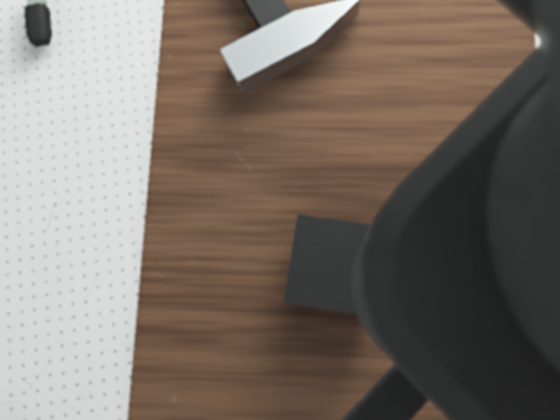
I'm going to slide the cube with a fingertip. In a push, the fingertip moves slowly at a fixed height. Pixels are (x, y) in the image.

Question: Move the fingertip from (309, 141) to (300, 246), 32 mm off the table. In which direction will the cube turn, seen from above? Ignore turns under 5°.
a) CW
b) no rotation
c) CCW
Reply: c
